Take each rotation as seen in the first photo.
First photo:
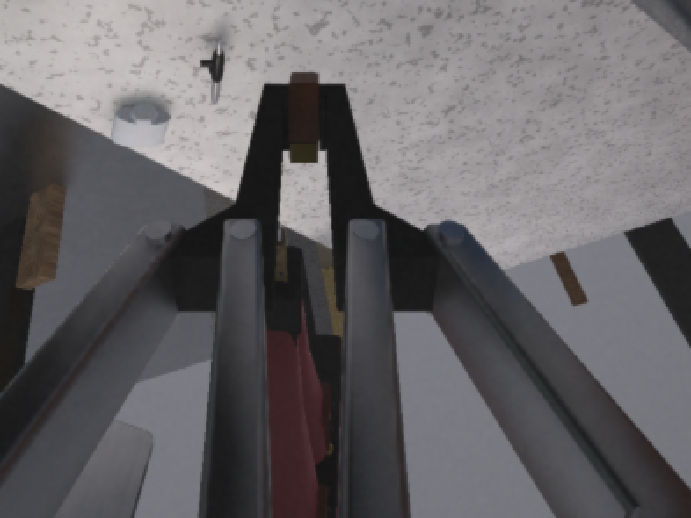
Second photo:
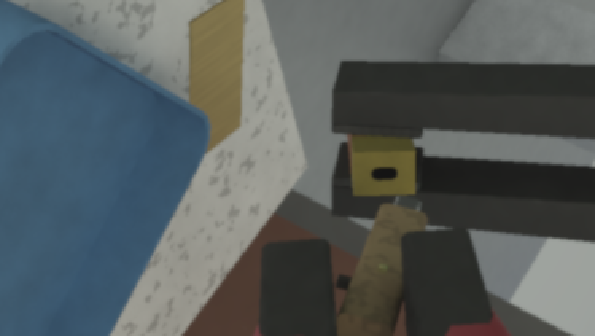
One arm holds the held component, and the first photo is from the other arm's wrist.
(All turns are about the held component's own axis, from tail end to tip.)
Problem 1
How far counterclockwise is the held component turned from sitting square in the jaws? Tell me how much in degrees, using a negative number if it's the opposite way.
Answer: 12
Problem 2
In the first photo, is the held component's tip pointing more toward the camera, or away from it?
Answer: toward
